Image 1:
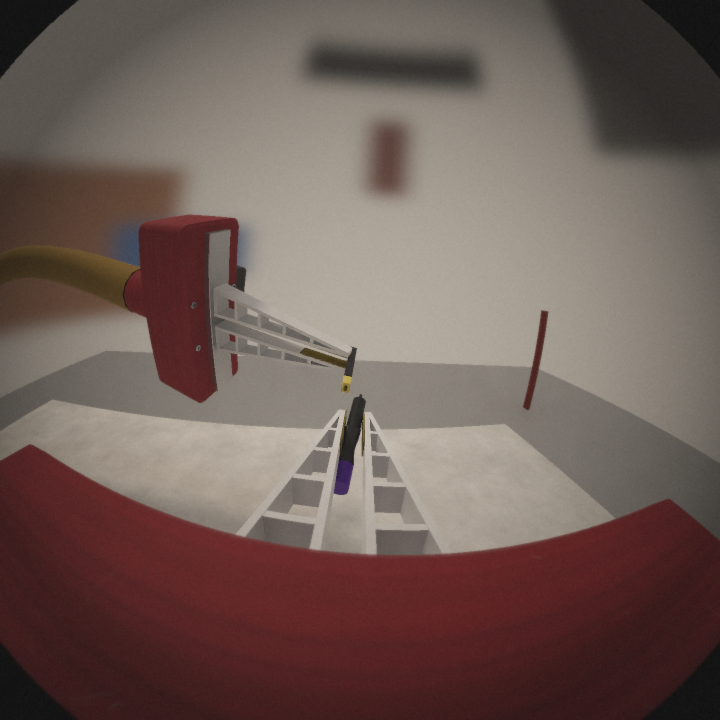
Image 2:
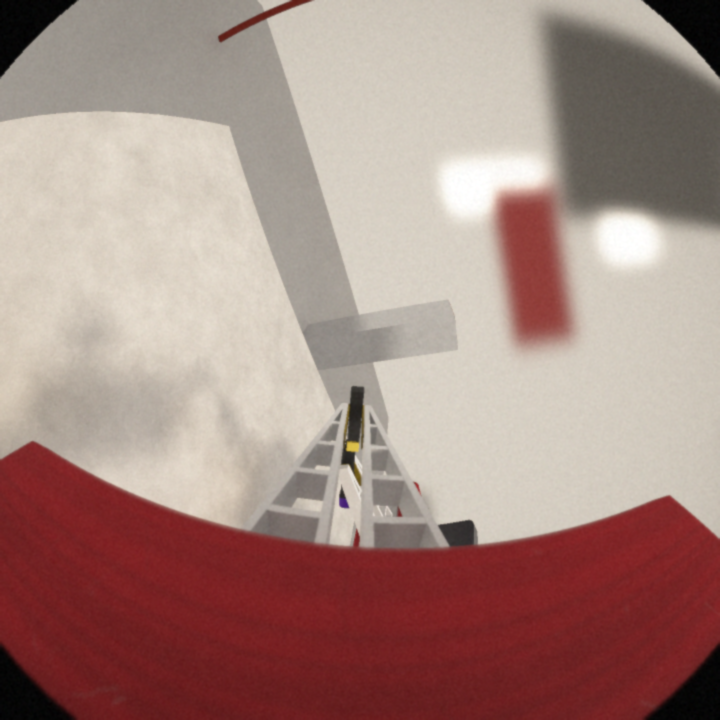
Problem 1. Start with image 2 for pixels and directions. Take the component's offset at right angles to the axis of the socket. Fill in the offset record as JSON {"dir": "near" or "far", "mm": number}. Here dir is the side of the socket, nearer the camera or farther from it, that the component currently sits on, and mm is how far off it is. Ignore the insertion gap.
{"dir": "far", "mm": 9}
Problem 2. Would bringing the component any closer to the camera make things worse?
No
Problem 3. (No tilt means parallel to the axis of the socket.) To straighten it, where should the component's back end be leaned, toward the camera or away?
It should be leaned away from the camera.
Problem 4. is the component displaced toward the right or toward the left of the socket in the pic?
toward the left
